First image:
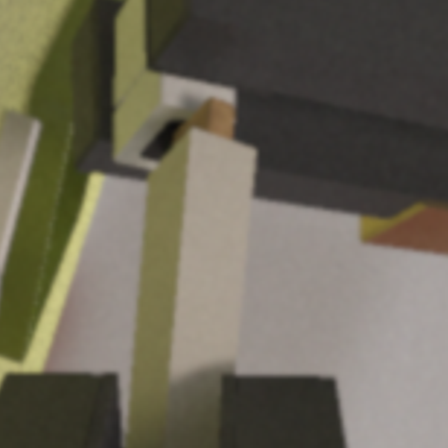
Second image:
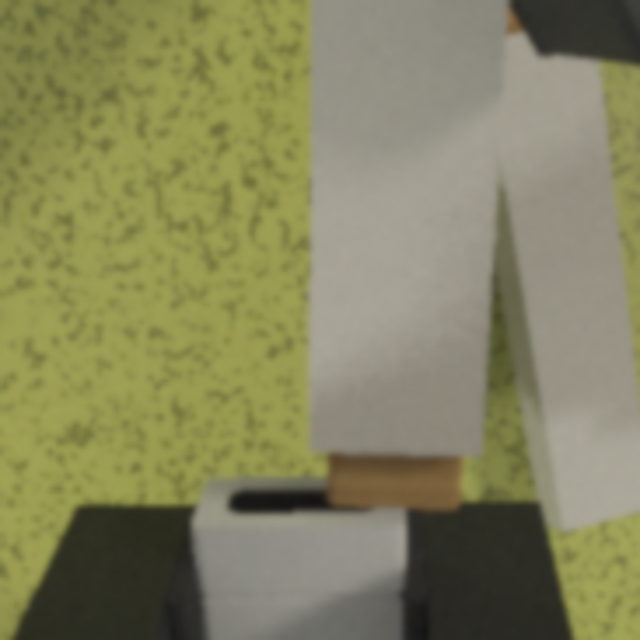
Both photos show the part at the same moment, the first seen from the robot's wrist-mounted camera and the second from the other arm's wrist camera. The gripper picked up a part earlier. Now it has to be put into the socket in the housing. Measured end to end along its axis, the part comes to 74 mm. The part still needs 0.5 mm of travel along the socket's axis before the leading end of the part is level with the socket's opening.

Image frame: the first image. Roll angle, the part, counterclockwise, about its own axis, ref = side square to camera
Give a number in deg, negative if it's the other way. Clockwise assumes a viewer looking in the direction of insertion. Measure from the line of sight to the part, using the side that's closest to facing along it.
-22
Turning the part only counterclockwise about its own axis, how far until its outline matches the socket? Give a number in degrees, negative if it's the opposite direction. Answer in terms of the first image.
1
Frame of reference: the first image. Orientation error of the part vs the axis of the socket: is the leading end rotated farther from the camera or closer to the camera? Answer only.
Farther
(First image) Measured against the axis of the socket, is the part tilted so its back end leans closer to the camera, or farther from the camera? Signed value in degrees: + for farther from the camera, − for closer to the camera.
-4
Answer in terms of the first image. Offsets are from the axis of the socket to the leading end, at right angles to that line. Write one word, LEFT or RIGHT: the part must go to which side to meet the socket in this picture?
LEFT
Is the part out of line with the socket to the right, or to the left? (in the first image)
right
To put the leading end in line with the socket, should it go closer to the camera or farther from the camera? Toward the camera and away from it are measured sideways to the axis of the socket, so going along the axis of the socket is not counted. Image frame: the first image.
Farther
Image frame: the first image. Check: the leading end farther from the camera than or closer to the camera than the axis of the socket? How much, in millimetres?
Closer, 8.1 mm
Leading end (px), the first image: [203, 121]
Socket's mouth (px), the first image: [171, 142]
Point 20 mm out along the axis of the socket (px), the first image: [168, 272]
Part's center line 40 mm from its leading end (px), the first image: [179, 392]
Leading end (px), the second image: [393, 500]
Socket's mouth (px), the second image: [302, 500]
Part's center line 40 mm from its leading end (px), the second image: [407, 45]
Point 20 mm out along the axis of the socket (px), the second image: [290, 301]
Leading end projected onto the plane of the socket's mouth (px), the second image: [393, 505]
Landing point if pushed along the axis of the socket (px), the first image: [203, 117]
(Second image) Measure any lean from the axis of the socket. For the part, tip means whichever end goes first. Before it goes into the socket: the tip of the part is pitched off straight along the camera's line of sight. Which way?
Toward the lens
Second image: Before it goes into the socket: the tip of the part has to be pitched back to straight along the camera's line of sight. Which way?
Away from the lens
